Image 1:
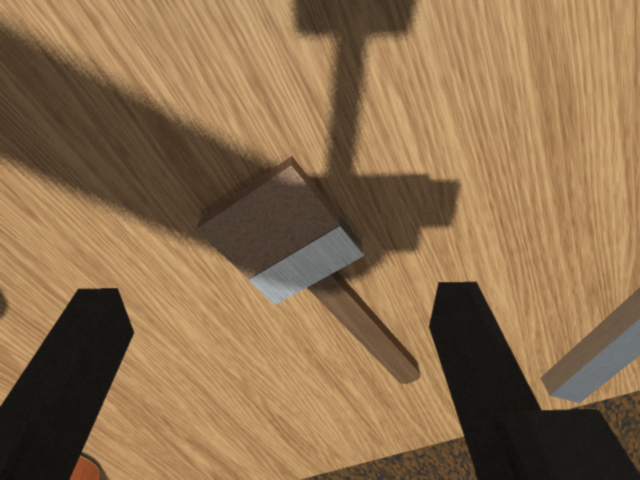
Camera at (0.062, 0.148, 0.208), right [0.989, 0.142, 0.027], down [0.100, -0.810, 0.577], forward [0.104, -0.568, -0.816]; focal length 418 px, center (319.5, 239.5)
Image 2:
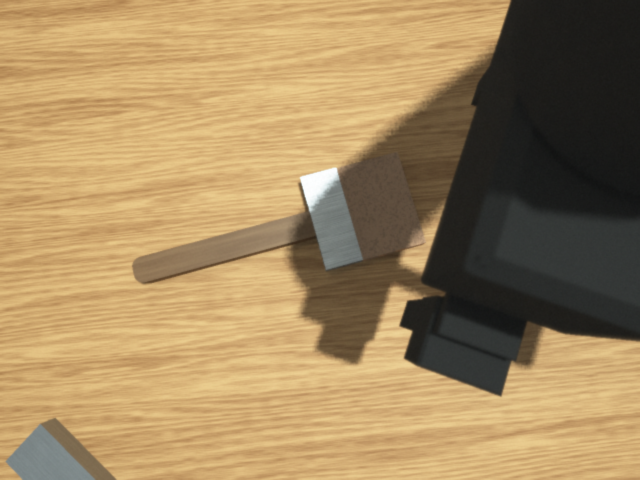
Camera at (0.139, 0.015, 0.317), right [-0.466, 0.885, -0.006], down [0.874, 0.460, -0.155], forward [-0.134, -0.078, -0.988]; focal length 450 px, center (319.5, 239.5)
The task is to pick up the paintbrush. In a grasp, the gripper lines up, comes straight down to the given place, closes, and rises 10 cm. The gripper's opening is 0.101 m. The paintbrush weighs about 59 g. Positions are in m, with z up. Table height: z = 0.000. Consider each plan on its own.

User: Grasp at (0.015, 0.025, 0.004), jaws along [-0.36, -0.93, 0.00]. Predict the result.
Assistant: It slips out as the fingers close.

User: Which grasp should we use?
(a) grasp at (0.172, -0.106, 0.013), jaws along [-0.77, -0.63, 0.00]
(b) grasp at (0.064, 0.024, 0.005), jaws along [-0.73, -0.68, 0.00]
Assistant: (b)

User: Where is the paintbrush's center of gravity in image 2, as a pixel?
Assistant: (314, 224)

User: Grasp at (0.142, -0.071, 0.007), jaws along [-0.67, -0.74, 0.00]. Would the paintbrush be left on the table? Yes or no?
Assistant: No

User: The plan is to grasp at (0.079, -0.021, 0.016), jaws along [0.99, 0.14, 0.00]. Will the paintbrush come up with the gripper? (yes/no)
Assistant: no

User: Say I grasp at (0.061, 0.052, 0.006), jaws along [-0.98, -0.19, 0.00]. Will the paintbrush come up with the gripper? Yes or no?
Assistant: No

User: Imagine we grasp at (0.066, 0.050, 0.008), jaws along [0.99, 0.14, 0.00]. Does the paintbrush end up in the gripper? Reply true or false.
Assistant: false

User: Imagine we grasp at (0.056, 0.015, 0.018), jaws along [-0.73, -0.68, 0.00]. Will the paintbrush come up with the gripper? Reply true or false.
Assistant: false

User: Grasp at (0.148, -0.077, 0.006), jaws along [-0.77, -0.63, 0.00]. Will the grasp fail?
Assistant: No
